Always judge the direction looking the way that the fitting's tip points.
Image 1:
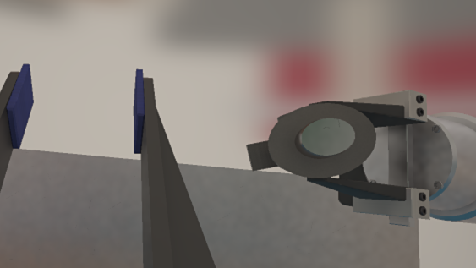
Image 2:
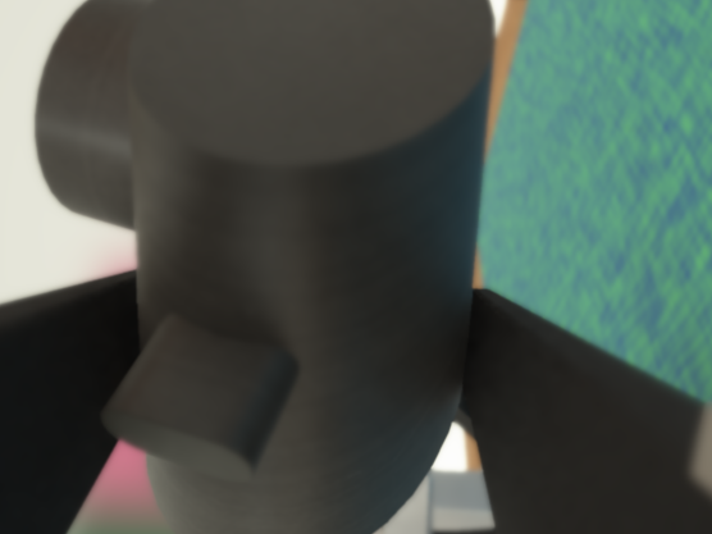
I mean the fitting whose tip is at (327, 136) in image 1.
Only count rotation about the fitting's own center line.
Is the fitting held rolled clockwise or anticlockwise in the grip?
Clockwise
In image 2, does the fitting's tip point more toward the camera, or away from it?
Away
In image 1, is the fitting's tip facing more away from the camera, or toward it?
Toward
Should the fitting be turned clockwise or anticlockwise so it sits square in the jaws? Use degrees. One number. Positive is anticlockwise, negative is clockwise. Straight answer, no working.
16
